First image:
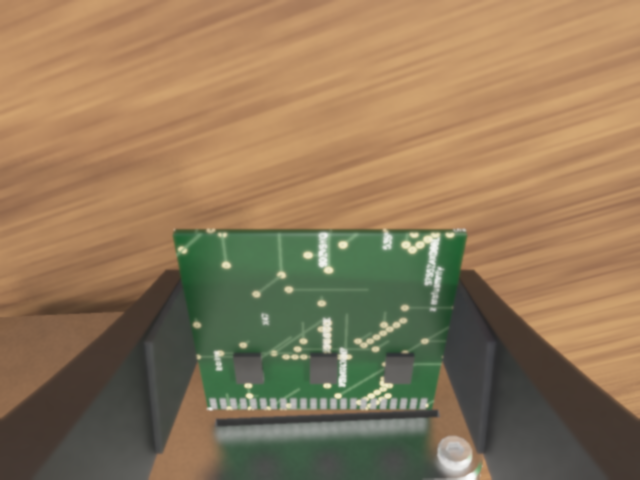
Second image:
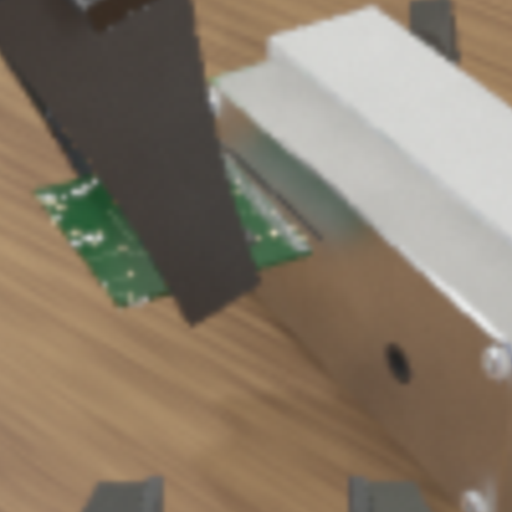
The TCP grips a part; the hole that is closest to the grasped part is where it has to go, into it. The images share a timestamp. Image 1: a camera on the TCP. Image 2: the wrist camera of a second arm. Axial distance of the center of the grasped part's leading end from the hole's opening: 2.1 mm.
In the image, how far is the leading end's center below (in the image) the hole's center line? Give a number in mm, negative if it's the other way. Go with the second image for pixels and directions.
+2
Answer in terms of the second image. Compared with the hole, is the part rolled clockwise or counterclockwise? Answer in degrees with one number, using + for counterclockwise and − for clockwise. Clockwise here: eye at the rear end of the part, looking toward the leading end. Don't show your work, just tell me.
-1
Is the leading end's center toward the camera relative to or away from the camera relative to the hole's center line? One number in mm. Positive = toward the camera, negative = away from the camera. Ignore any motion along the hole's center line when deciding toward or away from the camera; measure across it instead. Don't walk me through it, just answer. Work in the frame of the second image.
0
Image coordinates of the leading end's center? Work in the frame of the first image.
(320, 406)
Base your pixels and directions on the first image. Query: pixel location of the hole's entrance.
(327, 417)
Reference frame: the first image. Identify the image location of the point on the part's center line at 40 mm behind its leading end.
(320, 261)
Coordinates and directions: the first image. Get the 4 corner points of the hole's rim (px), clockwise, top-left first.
(215, 418), (438, 409), (439, 417), (214, 426)
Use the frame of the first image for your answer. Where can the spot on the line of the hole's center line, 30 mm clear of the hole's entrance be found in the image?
(321, 311)
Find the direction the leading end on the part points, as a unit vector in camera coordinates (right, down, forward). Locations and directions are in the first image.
[0.00, 0.76, 0.65]
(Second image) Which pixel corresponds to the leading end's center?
(263, 197)
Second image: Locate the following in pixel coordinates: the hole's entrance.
(267, 187)
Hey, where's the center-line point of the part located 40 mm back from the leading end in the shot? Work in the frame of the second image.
(100, 240)
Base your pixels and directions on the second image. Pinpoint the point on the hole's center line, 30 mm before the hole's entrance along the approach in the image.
(150, 227)
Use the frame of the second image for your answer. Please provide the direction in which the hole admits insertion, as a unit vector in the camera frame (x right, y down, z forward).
[0.86, -0.35, 0.38]
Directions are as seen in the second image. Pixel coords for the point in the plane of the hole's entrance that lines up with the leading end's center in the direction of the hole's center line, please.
(270, 195)
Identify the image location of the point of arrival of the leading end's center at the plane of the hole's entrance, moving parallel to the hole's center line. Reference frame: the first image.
(320, 413)
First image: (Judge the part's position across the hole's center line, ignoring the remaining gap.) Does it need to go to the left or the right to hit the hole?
right
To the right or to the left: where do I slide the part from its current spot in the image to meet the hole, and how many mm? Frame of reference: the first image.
To the right, 1 mm
